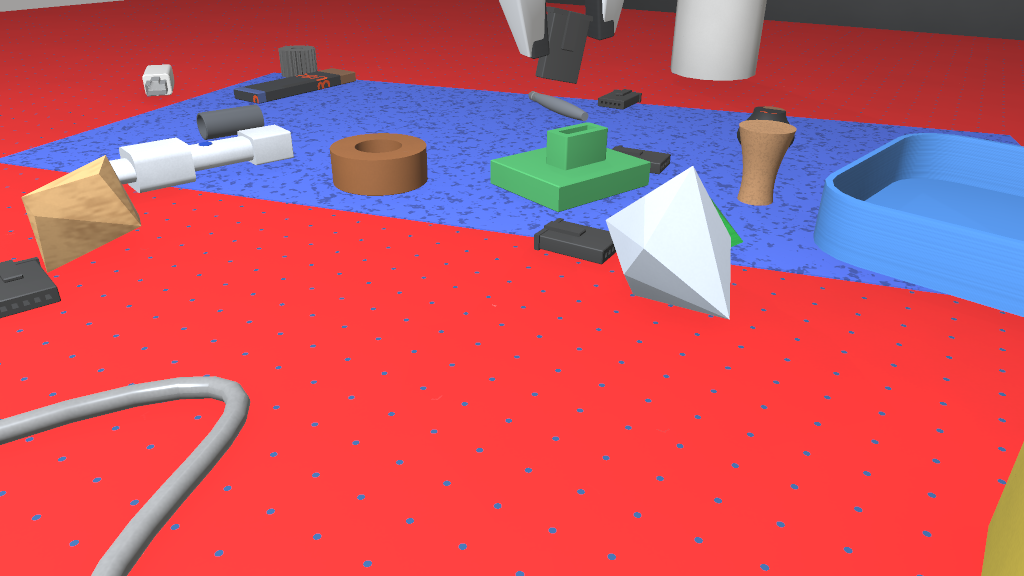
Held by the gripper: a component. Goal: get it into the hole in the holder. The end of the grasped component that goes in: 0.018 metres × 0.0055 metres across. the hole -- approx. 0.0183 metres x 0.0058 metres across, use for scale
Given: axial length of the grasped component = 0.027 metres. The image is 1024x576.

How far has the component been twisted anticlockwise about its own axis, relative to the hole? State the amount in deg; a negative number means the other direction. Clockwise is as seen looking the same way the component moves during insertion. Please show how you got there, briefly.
Across its tip, its midline runs from [538, 77] to [573, 83]
Matched to the hole, that would run from [540, 77] to [571, 82]
So it's rolled about 10° clockwise
Answer: -10
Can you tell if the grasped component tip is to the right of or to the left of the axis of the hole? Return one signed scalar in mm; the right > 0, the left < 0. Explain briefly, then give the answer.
Tip at [556, 80], hole at [577, 129]
Gap along the axis ≈ 22.7 mm
Pushed straight in, it lands at [553, 134]
Its miss has a component of 23.7 px to the left
Scale that way ≈ 2.31 px/mm
Offset = 23.7 / 2.31 = 10.3 mm
Answer: -10.3
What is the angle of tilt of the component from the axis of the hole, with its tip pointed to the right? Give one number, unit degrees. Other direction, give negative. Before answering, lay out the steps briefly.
Tip at [556, 80]
20 mm back along its center line: [566, 29]
If it were straight, that would be at [558, 29]
The difference has a component of 8.3 px to the right
At about 2.48 px/mm, that's 8.3 / 2.48 = 3.3 mm
Its top leans asin(3.3 / 20) = 9° that way, so its tip points to the left
Answer: -9
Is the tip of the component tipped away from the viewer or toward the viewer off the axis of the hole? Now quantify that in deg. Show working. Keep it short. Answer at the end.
If it were straight, the component would be seen about 79° from end-on
It's seen about 87° from end-on
Its top leans 87 - 79 = 8° away from the viewer, so its tip points toward the viewer
Answer: 8 deg toward
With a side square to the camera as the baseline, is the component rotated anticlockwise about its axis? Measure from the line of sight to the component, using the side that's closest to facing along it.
yes
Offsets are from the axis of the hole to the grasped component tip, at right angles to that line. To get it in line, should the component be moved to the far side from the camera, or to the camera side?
To the far side from the camera, 9.1 mm.
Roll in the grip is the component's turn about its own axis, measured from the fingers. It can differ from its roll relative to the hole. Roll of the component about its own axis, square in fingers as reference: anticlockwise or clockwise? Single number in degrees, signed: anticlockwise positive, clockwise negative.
1
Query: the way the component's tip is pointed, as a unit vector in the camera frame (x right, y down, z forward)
[-0.19, 0.93, 0.32]
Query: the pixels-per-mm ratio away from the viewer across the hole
0.6
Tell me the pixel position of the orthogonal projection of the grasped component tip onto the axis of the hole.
[580, 76]
